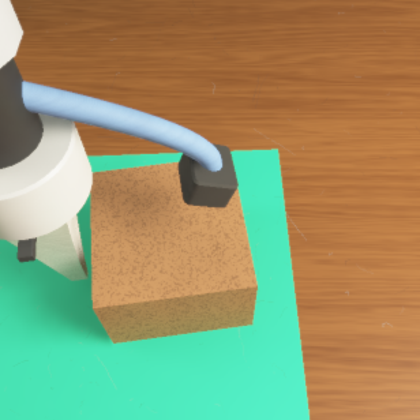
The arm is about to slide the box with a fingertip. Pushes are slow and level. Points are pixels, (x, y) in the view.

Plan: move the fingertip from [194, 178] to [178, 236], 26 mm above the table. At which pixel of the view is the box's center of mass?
[172, 249]

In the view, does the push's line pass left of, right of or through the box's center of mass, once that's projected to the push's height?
Through it

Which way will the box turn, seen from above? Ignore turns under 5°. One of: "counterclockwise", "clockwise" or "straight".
straight
